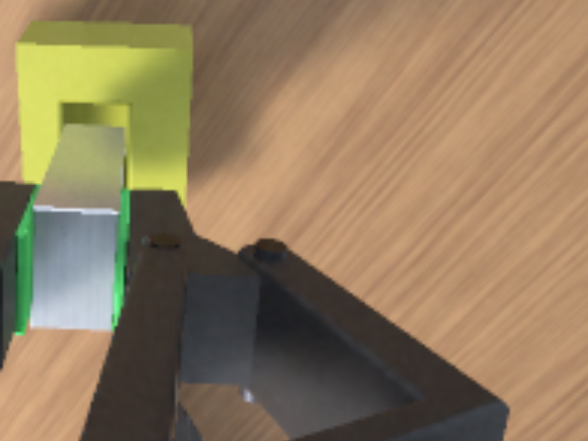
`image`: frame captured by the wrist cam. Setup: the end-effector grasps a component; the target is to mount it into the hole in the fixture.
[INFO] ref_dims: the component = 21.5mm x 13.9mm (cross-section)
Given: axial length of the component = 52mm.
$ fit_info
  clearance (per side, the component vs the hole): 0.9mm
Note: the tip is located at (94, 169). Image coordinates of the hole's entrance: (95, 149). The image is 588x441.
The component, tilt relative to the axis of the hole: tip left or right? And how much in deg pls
left, 1°

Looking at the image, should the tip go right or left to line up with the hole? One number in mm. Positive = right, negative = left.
-0.6

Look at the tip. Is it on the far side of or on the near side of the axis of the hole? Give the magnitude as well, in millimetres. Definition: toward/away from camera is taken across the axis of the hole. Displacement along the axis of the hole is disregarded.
far side, 0.5 mm

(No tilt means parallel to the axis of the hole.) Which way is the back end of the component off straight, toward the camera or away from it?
Toward the camera, by 10°.
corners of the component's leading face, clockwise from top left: (65, 123), (125, 126), (121, 213), (63, 210)
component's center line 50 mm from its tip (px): (75, 264)
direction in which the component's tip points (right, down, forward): [0.00, -0.26, 0.96]
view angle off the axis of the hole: 27°
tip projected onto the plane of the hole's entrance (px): (98, 151)
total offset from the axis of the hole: 0.8 mm
